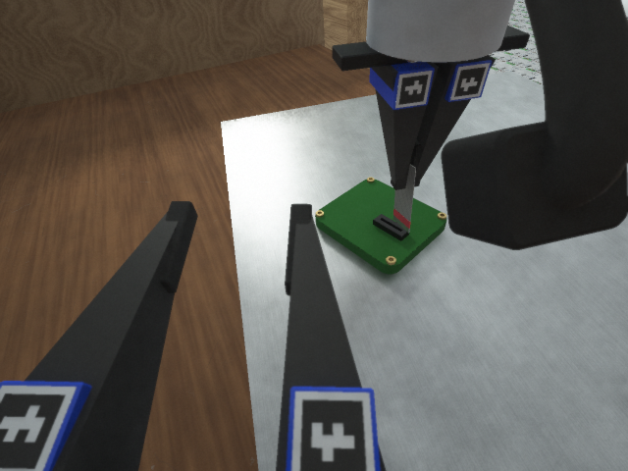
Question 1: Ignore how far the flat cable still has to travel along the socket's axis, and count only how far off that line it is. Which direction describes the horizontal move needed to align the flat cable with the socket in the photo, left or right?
Left

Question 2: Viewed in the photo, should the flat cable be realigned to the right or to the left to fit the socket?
Left

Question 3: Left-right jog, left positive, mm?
7.1 mm

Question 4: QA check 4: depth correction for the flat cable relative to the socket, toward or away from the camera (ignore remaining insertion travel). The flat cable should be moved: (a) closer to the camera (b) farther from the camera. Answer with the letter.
b

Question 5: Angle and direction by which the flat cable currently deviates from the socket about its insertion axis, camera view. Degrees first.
17° clockwise

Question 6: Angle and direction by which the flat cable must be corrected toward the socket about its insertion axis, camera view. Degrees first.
17° counterclockwise

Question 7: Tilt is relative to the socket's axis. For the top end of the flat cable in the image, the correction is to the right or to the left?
right

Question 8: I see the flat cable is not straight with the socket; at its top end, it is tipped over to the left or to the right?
It is tipped to the left.

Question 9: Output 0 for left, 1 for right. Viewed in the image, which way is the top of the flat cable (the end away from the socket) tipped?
0

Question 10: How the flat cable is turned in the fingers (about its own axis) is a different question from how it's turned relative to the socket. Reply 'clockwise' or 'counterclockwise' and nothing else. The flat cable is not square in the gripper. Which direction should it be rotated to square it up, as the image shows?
clockwise

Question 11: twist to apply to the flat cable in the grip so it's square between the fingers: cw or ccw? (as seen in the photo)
cw
